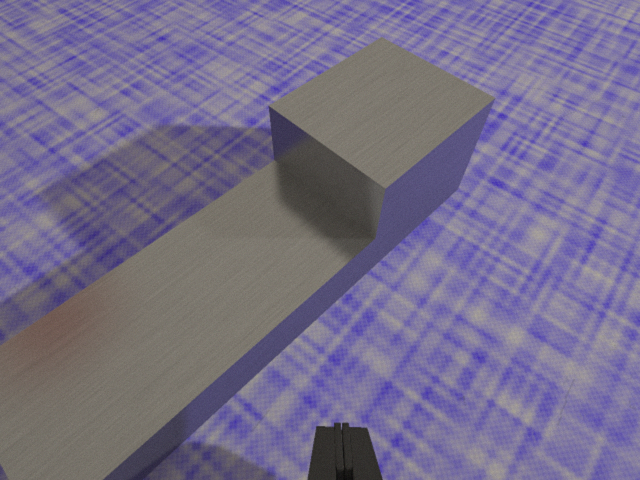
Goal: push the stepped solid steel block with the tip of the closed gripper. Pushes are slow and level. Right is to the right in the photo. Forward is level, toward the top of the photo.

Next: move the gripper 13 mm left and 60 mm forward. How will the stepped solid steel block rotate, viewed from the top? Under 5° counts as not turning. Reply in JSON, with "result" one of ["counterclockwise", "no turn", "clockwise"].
{"result": "clockwise"}
